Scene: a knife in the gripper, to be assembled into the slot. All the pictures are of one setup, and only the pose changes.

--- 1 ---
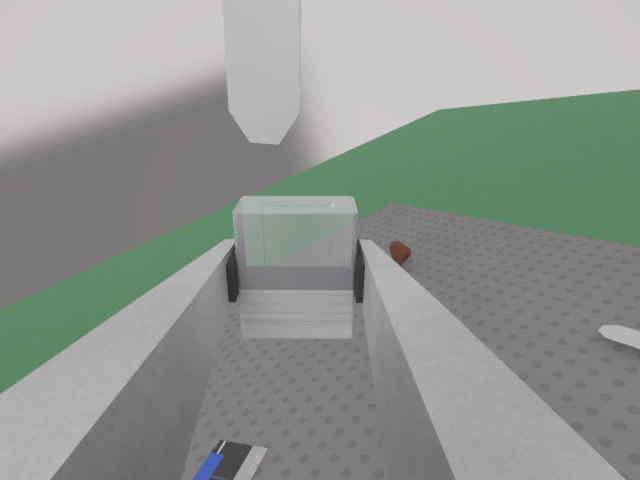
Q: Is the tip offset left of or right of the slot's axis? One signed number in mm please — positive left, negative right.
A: +8
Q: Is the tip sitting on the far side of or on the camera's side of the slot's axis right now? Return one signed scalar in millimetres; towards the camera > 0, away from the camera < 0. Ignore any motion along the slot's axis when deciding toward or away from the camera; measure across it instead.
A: +2
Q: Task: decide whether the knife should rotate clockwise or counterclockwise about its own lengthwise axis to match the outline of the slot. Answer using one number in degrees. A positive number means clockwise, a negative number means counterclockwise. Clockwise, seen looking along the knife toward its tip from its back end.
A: -12.7
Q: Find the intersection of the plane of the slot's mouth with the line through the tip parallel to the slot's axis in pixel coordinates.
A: (267, 206)
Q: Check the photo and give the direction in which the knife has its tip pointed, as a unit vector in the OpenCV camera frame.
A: [-0.02, 0.91, 0.41]

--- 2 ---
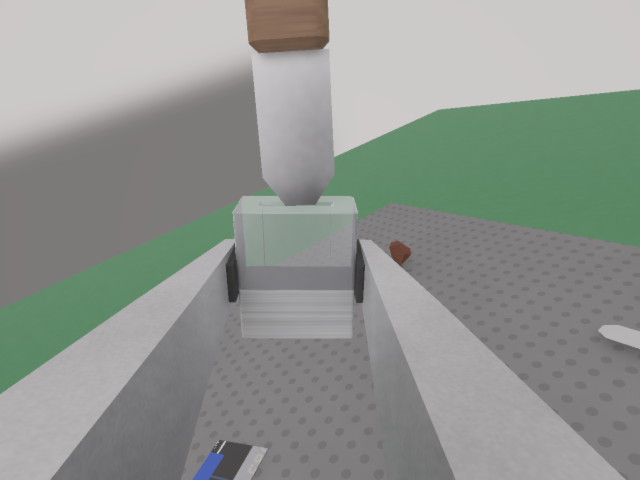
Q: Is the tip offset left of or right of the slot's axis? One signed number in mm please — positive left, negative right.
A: -1
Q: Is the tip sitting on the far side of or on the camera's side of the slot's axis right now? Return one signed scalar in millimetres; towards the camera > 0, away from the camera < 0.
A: +8
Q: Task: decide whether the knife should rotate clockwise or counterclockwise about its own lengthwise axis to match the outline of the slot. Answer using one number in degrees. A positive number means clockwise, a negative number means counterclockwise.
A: -1.4
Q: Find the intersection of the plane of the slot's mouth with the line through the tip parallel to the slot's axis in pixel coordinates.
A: (300, 212)
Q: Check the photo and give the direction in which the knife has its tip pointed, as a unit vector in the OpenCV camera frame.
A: [0.06, 0.96, 0.28]

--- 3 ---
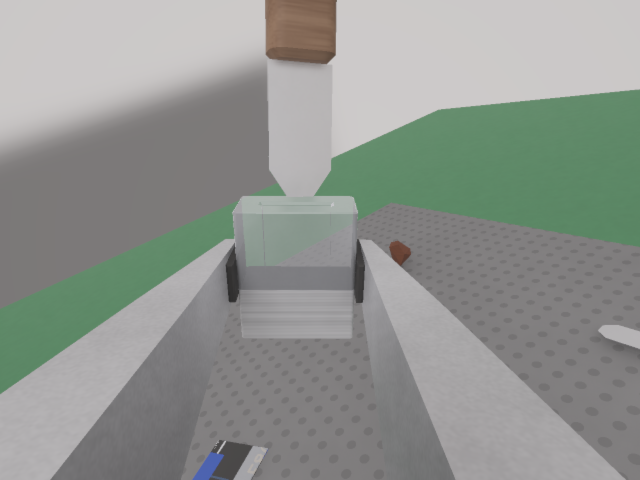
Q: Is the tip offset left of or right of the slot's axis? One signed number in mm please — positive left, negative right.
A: -1
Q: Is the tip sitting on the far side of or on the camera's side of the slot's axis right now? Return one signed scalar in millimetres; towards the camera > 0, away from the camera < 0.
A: -5
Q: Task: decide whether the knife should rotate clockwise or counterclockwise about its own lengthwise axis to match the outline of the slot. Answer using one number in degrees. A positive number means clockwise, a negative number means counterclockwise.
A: +17.8
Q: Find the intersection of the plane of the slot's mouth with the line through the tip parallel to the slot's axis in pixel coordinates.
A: (300, 198)
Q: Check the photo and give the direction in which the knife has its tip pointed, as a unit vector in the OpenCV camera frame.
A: [-0.01, 0.99, 0.16]

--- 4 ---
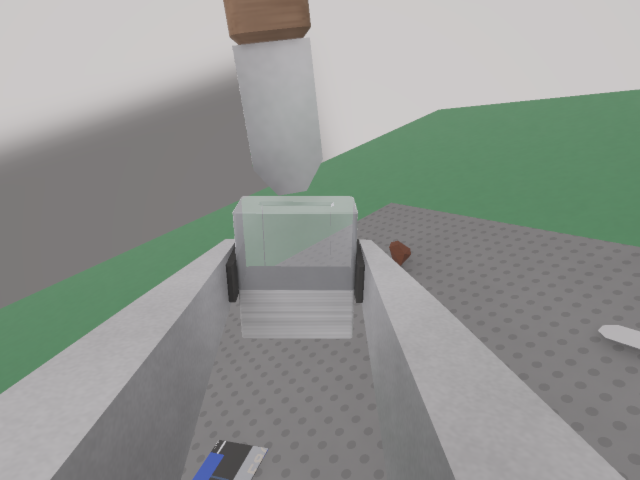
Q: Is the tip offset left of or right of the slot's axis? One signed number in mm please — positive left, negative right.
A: +1
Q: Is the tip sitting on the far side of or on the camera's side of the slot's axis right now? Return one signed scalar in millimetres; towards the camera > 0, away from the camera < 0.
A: +3
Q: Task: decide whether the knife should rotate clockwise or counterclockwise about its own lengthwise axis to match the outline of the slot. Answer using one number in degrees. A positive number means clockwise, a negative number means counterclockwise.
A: +13.4
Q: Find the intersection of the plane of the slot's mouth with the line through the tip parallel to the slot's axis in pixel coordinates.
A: (292, 207)
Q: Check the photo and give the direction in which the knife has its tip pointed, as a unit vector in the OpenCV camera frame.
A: [0.11, 0.92, 0.38]

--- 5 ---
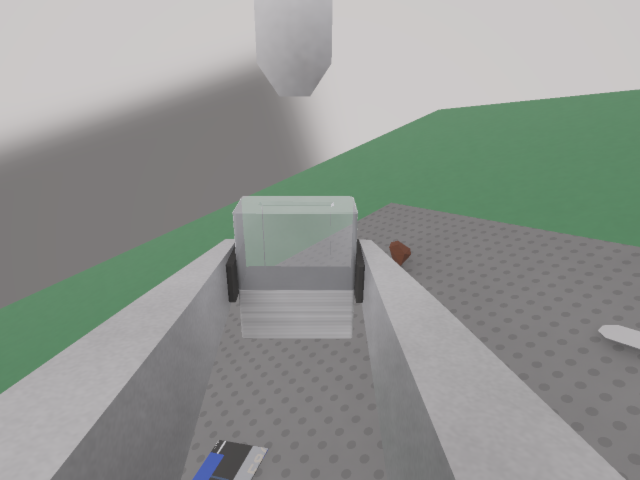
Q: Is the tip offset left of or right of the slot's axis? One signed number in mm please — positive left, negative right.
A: 0
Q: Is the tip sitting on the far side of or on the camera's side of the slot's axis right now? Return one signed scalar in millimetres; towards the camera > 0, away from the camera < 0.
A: 0
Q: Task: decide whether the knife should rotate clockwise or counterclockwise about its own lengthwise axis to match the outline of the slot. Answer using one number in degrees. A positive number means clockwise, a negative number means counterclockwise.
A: 0.0
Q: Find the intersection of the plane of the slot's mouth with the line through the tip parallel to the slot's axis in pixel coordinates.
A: (296, 203)
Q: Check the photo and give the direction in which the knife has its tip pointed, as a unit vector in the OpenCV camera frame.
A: [0.00, 0.93, 0.38]

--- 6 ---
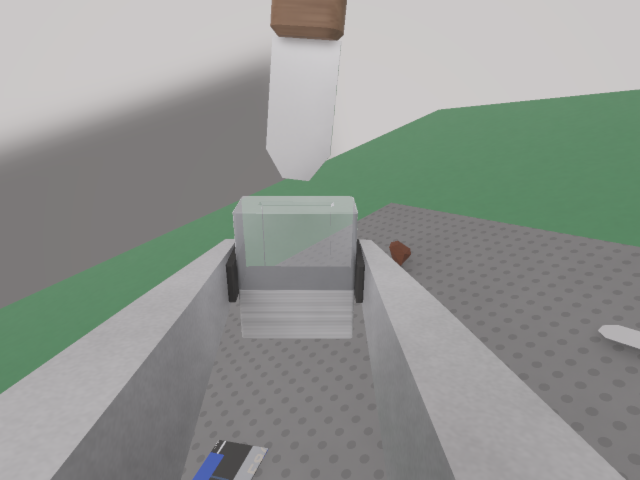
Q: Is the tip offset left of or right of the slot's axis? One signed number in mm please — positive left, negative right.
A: 0
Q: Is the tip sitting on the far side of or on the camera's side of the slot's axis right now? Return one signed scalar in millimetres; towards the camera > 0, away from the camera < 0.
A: -6
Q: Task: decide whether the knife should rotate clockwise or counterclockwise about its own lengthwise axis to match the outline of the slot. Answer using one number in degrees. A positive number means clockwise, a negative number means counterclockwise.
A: -10.7
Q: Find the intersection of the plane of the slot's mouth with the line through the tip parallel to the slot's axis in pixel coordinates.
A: (296, 197)
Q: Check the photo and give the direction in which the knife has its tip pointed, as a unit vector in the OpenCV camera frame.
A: [-0.09, 0.95, 0.29]

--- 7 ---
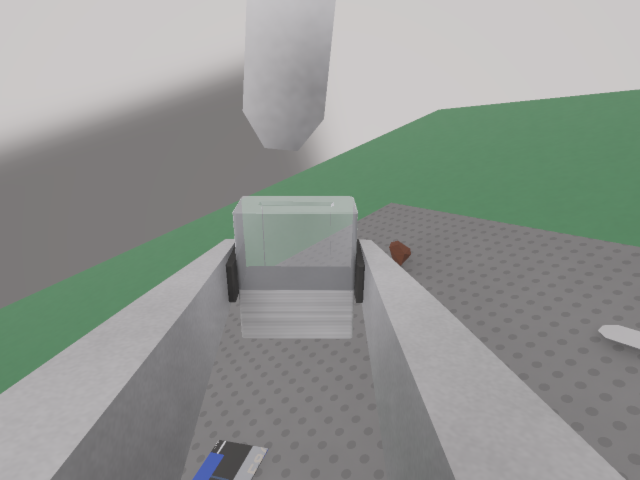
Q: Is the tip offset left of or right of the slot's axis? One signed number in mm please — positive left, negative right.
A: +4
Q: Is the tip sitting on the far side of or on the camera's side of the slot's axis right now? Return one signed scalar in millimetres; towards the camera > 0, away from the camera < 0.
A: +14
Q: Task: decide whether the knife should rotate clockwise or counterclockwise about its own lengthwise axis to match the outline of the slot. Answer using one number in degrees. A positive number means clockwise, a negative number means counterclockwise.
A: 0.0
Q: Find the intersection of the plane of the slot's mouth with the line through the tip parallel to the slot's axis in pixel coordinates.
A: (283, 219)
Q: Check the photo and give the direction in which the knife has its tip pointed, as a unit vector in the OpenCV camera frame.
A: [-0.10, 0.93, 0.35]

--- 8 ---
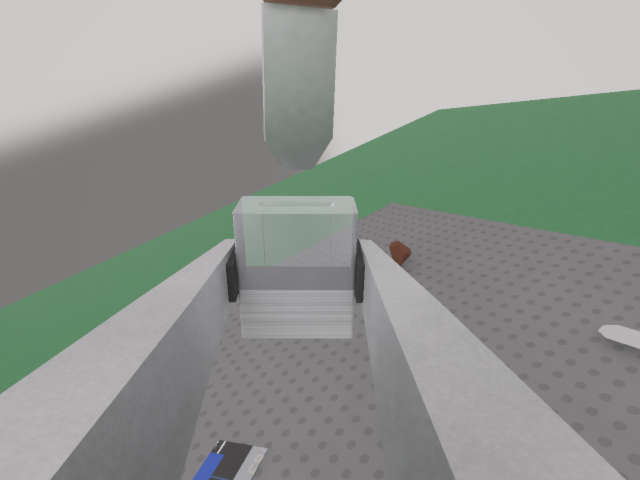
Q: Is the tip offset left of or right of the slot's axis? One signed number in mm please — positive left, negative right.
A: -1
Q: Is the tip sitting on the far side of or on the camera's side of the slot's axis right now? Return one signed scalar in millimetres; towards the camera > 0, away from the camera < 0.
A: +6
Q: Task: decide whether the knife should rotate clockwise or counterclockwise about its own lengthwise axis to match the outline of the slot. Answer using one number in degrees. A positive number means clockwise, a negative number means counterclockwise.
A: +26.8
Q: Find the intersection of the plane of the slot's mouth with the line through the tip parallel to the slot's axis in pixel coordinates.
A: (299, 210)
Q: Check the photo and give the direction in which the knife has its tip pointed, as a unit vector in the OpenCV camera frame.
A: [-0.03, 0.92, 0.38]
